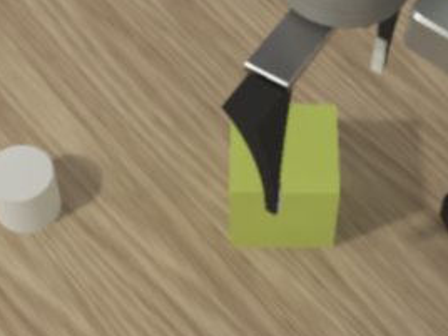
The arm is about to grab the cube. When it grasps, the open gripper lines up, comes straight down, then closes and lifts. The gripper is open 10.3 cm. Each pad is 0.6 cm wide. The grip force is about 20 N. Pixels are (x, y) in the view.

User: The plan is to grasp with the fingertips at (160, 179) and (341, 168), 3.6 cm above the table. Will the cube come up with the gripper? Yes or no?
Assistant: Yes
